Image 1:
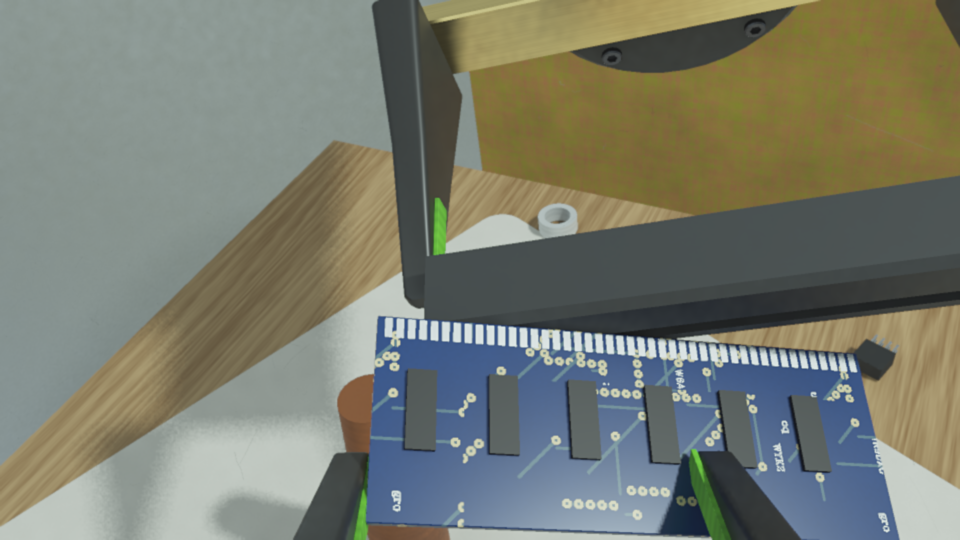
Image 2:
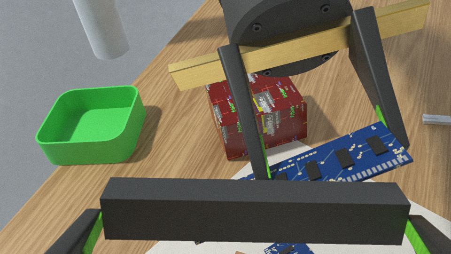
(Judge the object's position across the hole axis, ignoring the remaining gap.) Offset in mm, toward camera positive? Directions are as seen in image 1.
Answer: -0.7 mm

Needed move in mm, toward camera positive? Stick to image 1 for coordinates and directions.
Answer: 0.7 mm

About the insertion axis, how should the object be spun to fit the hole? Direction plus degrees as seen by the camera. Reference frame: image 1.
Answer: CCW 27°

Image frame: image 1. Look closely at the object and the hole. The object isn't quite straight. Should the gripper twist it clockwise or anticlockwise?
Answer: anticlockwise

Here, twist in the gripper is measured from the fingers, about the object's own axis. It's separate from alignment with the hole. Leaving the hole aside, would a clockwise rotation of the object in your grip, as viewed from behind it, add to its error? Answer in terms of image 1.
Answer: Yes

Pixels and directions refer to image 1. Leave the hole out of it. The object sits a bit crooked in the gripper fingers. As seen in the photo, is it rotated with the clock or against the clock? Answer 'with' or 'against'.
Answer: with

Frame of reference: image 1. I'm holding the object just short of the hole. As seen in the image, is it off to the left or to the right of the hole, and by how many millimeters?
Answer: To the left, 15.3 mm
